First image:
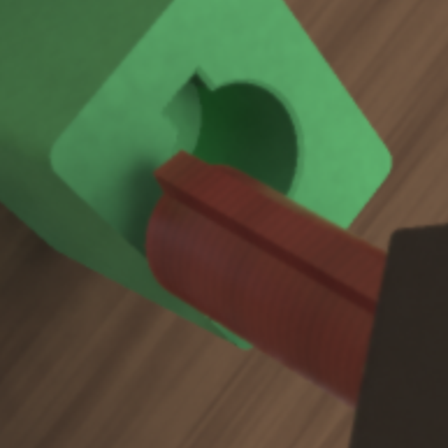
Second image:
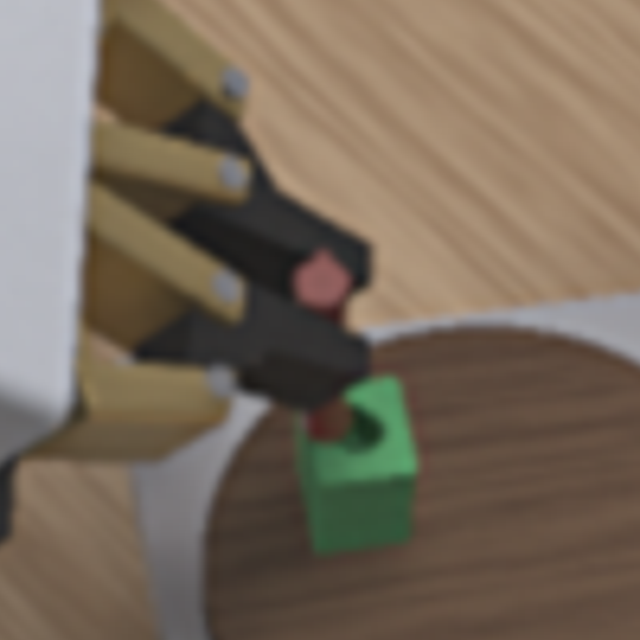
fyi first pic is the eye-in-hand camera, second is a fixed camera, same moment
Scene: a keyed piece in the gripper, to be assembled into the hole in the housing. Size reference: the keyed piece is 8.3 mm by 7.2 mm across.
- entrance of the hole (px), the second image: (357, 430)
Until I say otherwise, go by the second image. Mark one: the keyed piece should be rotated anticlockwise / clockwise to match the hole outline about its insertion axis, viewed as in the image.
anticlockwise
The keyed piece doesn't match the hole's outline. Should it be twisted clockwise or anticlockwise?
anticlockwise
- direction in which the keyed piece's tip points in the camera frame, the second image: [0.00, 0.47, 0.88]
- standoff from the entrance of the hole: 2.3 mm
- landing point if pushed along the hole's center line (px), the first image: (180, 220)
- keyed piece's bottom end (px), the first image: (206, 233)
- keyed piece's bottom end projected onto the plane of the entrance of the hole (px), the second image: (325, 431)
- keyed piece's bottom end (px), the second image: (326, 422)
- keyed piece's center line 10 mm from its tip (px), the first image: (338, 311)
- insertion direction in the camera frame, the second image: [-0.03, 0.55, 0.84]
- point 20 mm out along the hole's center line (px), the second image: (361, 351)
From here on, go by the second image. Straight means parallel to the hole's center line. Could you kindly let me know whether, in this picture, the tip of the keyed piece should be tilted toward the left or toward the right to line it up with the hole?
The tip should be tilted toward the left.
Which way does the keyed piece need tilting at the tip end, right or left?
Left
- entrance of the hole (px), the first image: (241, 161)
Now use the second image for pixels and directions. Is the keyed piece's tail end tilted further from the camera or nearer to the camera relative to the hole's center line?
nearer
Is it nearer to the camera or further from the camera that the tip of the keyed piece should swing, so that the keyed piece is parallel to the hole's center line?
nearer
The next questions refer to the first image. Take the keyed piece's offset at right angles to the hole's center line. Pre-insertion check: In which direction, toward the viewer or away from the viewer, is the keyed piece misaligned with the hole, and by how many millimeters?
Toward the viewer, 2.2 mm
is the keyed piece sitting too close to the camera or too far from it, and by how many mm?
too close to the camera, 2.2 mm
